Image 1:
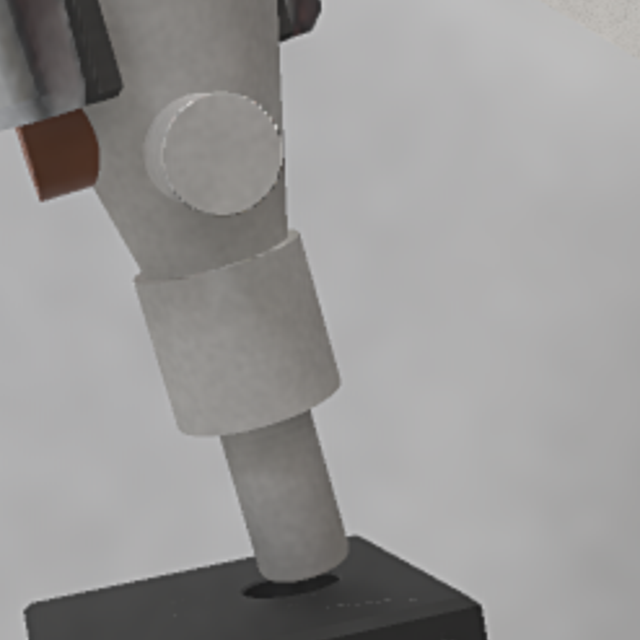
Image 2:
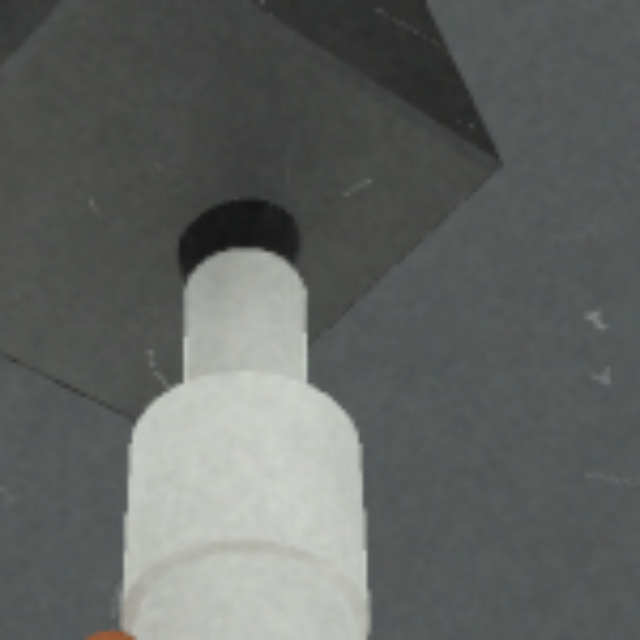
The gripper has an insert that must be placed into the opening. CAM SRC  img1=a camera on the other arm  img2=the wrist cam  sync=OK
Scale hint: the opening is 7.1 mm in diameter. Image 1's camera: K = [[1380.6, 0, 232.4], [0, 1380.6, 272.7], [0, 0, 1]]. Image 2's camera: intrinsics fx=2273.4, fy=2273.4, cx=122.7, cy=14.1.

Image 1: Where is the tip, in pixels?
(305, 561)
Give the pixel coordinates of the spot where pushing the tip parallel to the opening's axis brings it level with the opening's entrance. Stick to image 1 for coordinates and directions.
(309, 583)
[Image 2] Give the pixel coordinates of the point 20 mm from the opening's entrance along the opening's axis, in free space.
(322, 513)
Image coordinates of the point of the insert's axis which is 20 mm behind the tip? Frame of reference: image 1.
(228, 299)
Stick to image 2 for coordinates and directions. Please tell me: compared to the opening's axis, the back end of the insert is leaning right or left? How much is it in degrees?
11.8° left
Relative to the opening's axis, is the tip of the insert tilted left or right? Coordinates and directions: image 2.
right
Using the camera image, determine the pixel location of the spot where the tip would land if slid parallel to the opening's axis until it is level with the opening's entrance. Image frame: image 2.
(239, 270)
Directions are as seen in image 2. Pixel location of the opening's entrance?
(240, 249)
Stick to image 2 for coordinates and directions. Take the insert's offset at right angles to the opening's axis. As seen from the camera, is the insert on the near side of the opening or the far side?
far
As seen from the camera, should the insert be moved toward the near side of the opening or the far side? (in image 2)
near
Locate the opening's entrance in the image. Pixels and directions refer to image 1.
(290, 583)
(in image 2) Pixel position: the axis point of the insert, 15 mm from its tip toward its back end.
(245, 492)
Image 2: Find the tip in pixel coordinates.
(245, 290)
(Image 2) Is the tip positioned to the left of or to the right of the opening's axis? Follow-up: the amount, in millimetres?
0 mm
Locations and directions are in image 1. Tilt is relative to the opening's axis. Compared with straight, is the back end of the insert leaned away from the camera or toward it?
Toward the camera
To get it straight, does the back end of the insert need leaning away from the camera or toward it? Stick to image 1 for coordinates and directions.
Away from the camera
